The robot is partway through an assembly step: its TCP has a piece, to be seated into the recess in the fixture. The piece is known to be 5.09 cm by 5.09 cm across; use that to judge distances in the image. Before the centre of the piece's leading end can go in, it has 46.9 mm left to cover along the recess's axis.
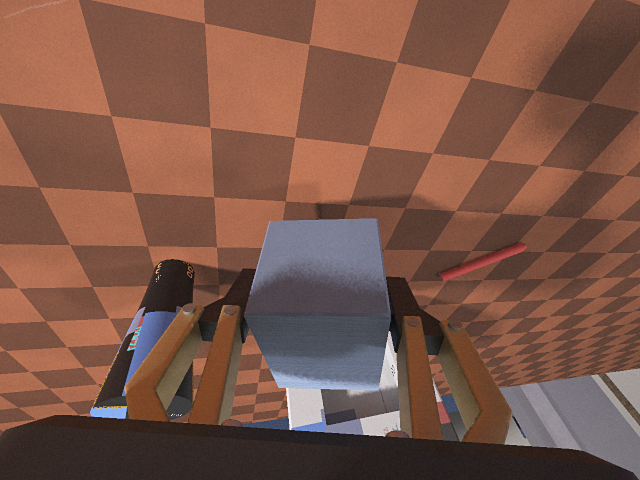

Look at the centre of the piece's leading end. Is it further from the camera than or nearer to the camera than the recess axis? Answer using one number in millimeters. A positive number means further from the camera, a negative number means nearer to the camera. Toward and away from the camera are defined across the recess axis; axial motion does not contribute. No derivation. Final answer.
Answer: -3.9

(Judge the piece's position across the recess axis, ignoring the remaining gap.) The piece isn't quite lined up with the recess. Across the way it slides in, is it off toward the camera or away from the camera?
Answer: toward

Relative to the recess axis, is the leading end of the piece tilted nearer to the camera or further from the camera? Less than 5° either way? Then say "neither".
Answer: neither

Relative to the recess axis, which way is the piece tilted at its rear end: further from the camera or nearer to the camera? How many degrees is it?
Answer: 1° further

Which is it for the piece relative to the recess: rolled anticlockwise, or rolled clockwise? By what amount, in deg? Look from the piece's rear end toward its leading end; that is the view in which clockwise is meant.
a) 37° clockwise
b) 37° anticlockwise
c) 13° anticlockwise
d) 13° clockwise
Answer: d

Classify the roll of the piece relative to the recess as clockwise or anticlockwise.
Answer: Clockwise

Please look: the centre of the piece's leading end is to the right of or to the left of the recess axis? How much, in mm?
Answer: 19.8 mm left

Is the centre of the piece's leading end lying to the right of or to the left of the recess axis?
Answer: Left

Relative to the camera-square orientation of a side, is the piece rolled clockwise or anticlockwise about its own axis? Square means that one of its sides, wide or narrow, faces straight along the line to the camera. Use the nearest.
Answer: Clockwise

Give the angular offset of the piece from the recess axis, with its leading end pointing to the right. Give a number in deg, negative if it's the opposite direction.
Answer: 4

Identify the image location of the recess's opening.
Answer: (357, 372)

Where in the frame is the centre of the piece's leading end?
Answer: (329, 342)

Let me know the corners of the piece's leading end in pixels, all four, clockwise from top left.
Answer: (292, 305), (369, 305), (376, 389), (281, 386)

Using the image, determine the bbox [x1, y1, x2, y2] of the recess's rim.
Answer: [312, 329, 410, 425]

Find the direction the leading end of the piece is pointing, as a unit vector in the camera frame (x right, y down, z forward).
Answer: [0.08, 0.71, 0.70]

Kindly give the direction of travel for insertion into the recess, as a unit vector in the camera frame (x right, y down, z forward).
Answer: [0.01, 0.70, 0.71]

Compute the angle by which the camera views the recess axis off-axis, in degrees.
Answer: 21
